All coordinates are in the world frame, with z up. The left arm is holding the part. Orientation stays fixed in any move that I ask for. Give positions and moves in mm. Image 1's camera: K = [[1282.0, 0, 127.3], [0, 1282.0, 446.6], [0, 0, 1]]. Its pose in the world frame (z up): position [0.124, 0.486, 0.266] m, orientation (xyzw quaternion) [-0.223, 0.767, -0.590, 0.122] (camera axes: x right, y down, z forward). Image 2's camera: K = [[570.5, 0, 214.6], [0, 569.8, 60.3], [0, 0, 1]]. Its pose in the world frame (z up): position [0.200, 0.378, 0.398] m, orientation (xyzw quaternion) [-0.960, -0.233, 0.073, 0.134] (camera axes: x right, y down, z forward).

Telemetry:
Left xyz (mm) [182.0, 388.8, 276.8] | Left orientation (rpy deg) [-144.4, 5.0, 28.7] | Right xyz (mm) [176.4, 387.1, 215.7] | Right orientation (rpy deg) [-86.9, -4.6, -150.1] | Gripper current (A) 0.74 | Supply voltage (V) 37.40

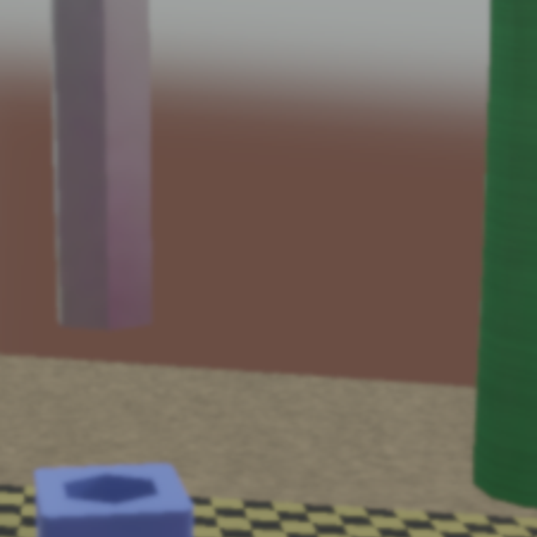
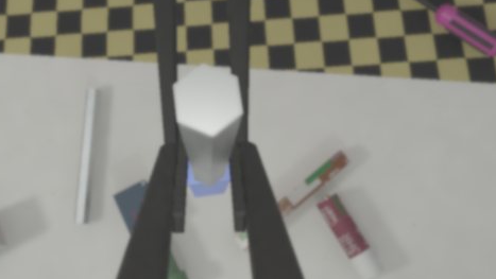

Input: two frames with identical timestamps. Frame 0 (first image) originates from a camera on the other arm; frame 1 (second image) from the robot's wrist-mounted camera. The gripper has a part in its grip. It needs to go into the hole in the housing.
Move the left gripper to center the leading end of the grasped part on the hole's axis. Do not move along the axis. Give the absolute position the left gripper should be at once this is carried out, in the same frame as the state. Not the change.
[179.3, 392.8, 276.9]

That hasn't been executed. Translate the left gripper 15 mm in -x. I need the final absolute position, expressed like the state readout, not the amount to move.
[167.0, 388.8, 276.8]
